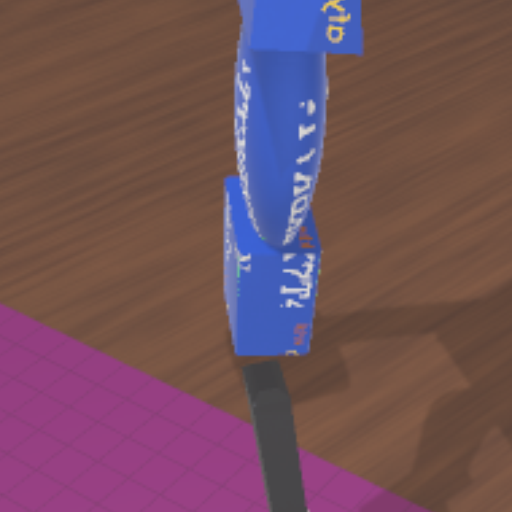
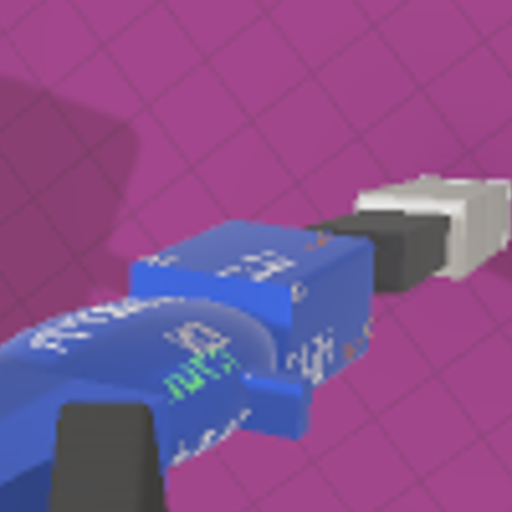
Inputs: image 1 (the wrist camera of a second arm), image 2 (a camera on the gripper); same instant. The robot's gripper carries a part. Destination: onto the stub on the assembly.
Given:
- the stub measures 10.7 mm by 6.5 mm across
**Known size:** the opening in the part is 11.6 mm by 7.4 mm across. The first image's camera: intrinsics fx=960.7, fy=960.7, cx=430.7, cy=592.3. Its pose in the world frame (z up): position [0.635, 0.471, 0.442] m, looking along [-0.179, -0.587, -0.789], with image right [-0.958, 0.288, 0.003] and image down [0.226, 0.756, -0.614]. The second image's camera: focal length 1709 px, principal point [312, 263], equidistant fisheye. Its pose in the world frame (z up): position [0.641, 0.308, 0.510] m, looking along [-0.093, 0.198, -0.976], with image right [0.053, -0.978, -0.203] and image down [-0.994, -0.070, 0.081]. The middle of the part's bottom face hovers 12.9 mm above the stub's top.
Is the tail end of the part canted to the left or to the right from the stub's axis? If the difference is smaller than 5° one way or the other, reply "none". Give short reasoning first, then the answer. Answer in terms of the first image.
Leading end at [265, 319]
30 mm back along its center line: [276, 152]
If it were straight, that would be at [235, 130]
The difference has a component of 36.8 px to the right
At about 7.62 px/mm, that's 36.8 / 7.62 = 4.8 mm
Its tail end leans asin(4.8 / 30) = 9° that way, so its leading end points to the left
Answer: Right

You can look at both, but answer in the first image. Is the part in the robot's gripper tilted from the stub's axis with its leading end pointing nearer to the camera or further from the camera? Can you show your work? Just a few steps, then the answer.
If it were straight, the part would be seen about 54° from end-on
It's seen about 45° from end-on
Its tail end leans 54 - 45 = 9° nearer to the camera, so its leading end points further from the camera
Answer: Further

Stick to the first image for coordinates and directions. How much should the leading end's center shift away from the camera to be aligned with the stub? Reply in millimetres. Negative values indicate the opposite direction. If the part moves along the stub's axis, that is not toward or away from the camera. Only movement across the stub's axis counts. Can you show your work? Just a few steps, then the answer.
Leading end at [265, 319], stub at [264, 375]
Gap along the axis ≈ 12.9 mm
Pushed straight on, it lands at [275, 383]
Its miss has a component of 9.5 px nearer to the camera
Scale that way ≈ 3.84 px/mm
Offset = 9.5 / 3.84 = 2.5 mm
Answer: 2.5

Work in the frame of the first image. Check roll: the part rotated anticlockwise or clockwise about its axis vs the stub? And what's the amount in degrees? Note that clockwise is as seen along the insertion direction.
Clockwise, 3°
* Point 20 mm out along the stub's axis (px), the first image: [246, 272]
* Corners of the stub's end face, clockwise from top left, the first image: [251, 363], [269, 360], [278, 387], [259, 391]
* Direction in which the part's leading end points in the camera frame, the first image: [-0.20, 0.49, 0.85]
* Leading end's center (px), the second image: [298, 285]
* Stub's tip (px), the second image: [349, 262]
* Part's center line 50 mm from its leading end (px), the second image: [23, 439]
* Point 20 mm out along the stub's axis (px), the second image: [310, 279]
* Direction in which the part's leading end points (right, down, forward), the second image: [0.39, -0.21, 0.90]
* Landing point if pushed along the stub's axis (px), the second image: [324, 274]

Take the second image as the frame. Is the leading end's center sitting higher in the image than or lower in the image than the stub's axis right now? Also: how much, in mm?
Lower, 1.3 mm

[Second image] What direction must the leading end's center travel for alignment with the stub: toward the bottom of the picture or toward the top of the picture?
Up
